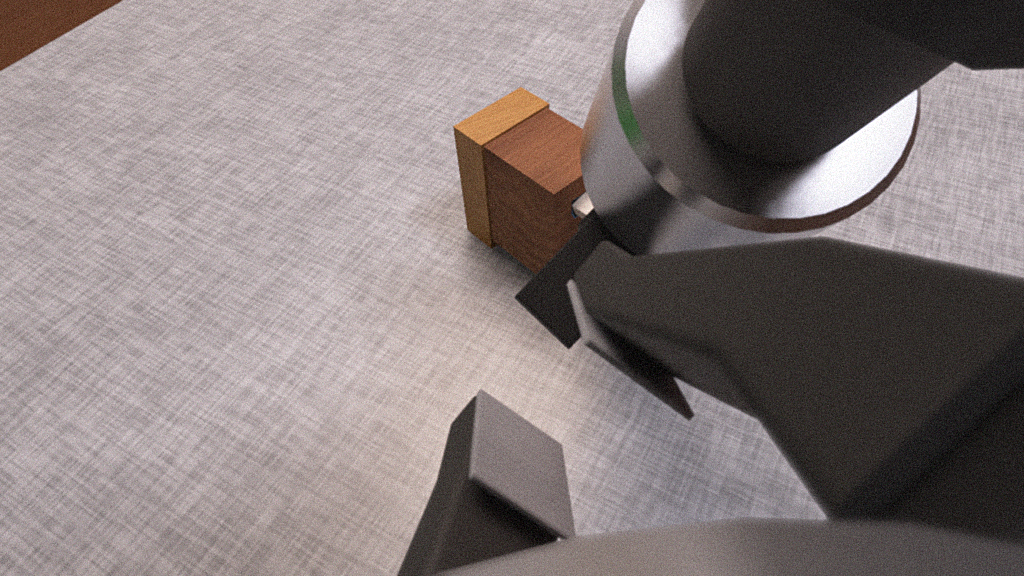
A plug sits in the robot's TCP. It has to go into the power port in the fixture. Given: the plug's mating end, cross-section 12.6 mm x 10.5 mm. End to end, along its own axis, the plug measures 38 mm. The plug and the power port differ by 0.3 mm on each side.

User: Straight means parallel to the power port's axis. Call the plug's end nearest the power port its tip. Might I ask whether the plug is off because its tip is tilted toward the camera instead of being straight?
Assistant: No
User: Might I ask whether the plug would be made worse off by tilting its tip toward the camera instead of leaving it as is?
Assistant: No
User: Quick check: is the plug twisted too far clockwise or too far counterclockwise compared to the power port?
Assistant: counterclockwise
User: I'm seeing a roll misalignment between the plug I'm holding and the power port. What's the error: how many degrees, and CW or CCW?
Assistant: 17° CCW
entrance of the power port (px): [582, 203]
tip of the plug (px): [584, 203]
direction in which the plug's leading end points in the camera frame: [-0.59, -0.48, 0.64]
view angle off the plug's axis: 51°
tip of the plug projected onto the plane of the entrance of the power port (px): [582, 201]
